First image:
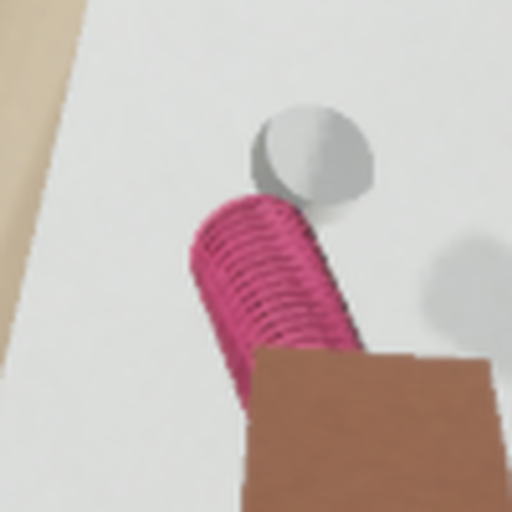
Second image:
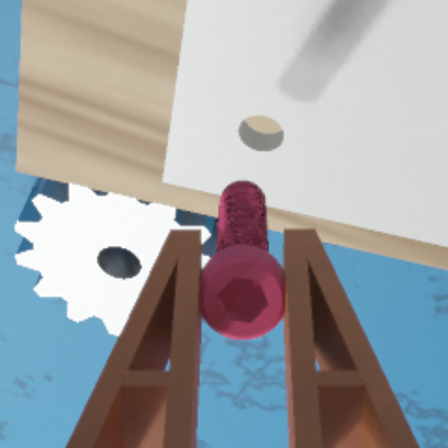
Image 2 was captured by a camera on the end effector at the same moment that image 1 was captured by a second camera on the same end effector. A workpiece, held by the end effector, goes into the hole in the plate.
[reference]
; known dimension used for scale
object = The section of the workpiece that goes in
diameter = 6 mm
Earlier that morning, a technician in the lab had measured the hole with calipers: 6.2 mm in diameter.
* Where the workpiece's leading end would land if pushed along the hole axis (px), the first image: (311, 164)
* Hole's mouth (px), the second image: (261, 133)
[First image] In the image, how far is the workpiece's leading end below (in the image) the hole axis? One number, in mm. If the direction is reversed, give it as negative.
-0.1
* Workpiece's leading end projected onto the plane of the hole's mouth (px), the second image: (260, 133)
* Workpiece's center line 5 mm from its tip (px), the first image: (273, 302)
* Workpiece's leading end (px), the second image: (242, 201)
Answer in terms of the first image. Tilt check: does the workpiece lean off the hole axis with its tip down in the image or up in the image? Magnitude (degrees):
Up, 12°
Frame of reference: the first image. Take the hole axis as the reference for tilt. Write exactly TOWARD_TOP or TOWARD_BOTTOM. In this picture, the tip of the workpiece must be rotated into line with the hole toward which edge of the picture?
TOWARD_BOTTOM
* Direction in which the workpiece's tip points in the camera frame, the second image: [0.00, -0.29, 0.96]
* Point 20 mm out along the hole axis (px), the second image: (234, 234)
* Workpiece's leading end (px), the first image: (251, 248)
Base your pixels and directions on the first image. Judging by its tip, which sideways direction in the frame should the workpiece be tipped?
Right
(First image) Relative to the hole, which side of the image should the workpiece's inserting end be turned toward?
Right
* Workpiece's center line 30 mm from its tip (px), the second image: (242, 287)
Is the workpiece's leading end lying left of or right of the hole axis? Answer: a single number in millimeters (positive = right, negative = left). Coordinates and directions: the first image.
0.0
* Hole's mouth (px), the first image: (312, 166)
